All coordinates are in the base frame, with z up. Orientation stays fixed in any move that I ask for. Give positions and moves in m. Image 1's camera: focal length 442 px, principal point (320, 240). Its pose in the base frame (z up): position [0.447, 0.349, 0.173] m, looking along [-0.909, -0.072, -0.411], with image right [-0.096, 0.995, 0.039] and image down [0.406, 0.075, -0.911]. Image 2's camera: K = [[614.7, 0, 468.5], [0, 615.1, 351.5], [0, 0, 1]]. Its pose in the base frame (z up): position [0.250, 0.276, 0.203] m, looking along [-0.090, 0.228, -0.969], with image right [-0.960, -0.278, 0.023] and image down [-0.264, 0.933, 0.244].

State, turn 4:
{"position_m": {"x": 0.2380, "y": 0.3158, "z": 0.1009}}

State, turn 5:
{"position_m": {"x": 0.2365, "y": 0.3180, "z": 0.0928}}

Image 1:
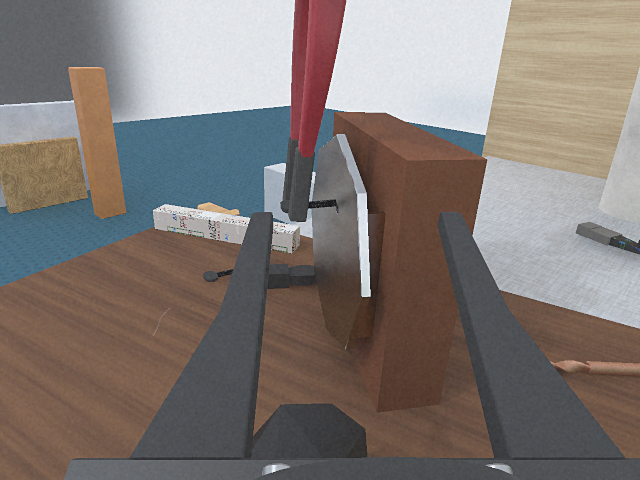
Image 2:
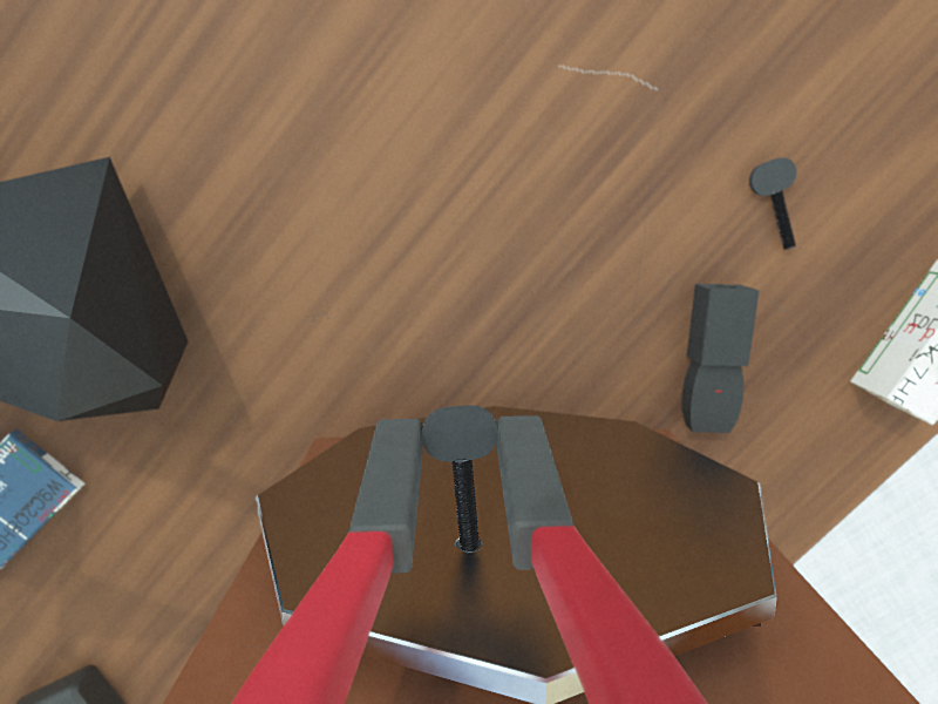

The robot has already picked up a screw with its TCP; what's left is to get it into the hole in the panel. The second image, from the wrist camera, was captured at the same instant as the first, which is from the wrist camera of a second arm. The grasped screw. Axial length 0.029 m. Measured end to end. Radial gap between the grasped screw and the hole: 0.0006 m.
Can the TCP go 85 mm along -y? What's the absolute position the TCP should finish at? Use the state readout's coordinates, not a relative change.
{"x": 0.2365, "y": 0.2330, "z": 0.0928}
